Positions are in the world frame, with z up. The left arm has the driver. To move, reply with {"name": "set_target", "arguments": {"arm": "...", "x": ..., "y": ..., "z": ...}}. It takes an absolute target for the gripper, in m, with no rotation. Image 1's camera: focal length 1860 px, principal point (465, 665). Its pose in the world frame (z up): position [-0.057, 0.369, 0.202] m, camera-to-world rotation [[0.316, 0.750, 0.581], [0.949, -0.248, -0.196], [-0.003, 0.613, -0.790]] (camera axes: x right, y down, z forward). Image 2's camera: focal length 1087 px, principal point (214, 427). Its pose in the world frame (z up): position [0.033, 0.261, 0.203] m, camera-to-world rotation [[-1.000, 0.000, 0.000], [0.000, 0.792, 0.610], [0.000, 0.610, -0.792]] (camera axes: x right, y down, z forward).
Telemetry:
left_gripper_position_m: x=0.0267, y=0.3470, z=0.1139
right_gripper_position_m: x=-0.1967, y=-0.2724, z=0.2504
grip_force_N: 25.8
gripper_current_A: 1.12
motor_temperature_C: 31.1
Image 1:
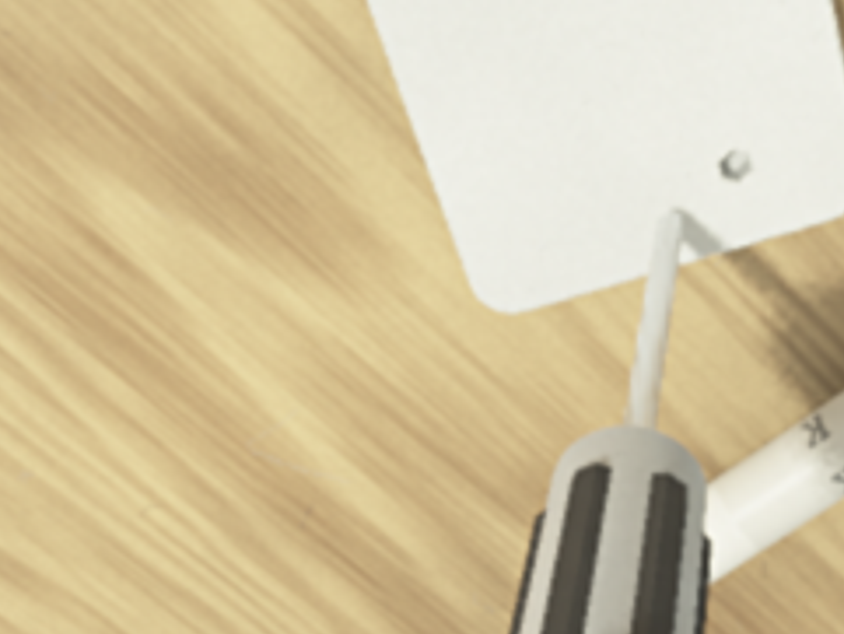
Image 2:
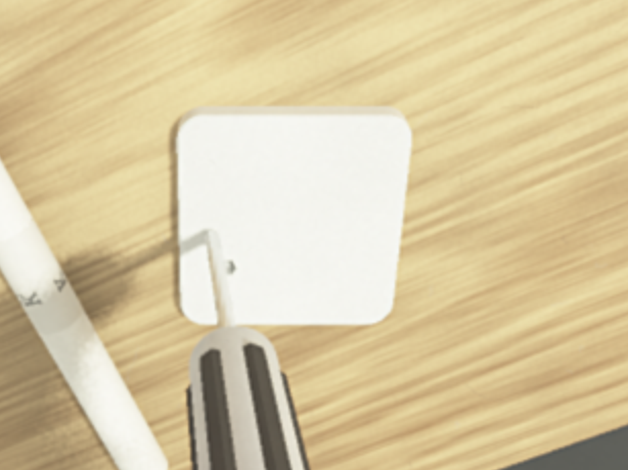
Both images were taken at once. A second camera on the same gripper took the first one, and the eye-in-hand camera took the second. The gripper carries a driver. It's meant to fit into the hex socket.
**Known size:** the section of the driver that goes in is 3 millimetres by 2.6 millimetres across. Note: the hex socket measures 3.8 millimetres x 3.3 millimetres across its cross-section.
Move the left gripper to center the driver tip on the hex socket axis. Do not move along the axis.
{"name": "set_target", "arguments": {"arm": "left", "x": 0.0237, "y": 0.3554, "z": 0.1139}}
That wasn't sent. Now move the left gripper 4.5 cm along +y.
{"name": "set_target", "arguments": {"arm": "left", "x": 0.0267, "y": 0.3920, "z": 0.1139}}
